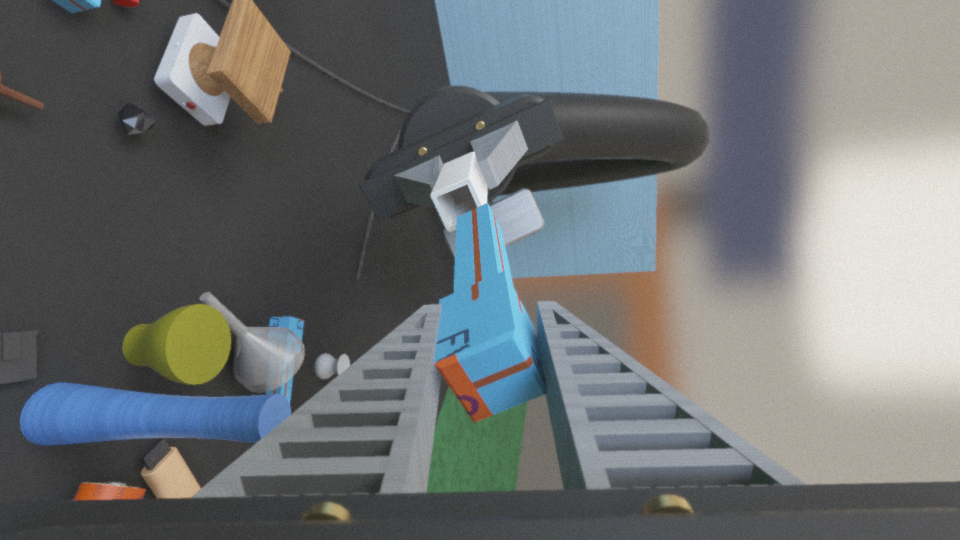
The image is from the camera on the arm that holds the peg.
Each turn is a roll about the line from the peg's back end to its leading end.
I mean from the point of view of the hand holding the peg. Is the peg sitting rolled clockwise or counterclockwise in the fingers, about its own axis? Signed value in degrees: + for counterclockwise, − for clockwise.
24
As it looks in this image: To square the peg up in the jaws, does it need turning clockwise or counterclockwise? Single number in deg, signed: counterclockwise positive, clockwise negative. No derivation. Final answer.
-24
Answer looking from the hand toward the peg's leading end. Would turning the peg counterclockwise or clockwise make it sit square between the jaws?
clockwise
